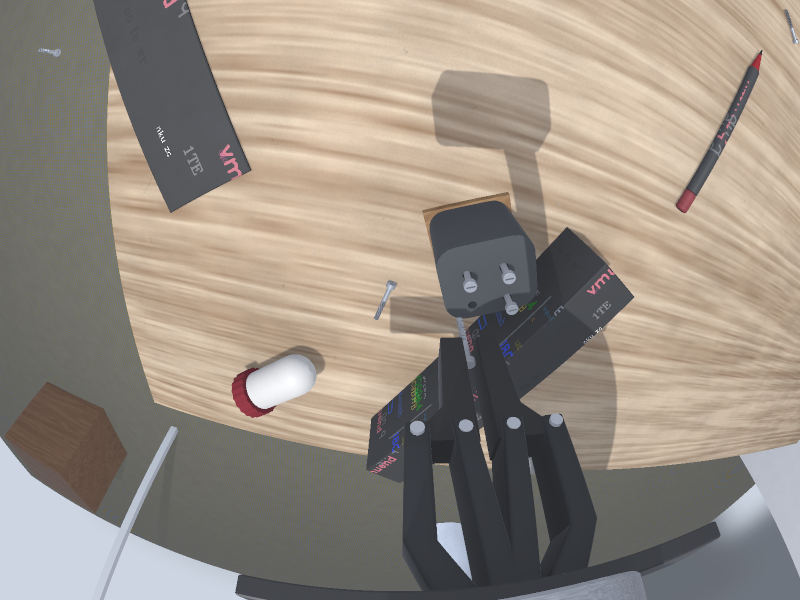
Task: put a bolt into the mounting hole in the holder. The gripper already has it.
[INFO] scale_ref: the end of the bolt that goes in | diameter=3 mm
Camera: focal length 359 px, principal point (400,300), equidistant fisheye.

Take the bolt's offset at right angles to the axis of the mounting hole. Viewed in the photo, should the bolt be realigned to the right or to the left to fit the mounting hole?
Right
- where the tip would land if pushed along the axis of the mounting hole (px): (457,310)
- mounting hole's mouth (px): (472,304)
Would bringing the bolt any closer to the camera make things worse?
No
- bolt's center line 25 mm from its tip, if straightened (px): (467,357)
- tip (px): (459,319)
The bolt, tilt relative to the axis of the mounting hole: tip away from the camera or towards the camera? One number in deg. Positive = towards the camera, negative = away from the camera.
6
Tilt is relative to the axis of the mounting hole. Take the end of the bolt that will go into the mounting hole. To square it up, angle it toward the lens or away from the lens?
Away from the lens
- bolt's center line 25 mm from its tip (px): (468,361)
